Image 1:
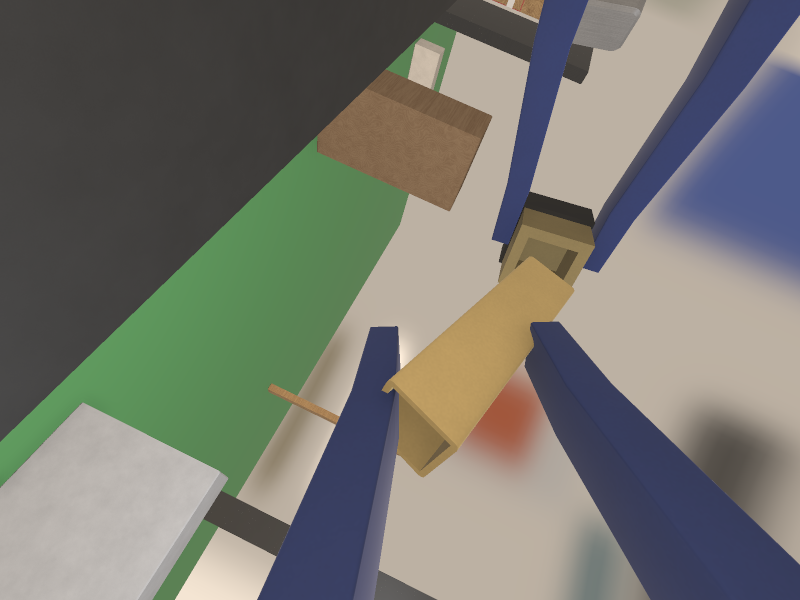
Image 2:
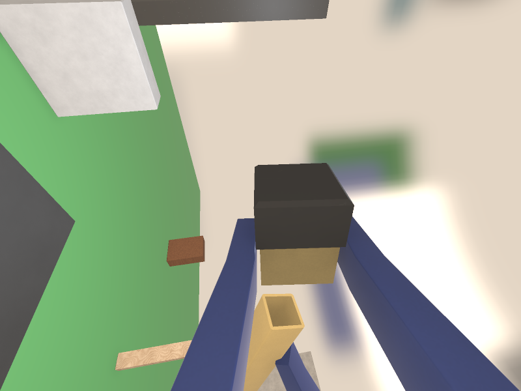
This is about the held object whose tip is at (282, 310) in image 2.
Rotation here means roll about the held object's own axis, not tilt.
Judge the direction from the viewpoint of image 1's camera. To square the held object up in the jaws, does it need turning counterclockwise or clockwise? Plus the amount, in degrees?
Counterclockwise, 29°
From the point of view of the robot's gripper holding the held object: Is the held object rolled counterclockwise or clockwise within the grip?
Clockwise
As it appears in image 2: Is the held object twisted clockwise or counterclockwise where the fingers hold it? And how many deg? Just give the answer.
Counterclockwise, 29°
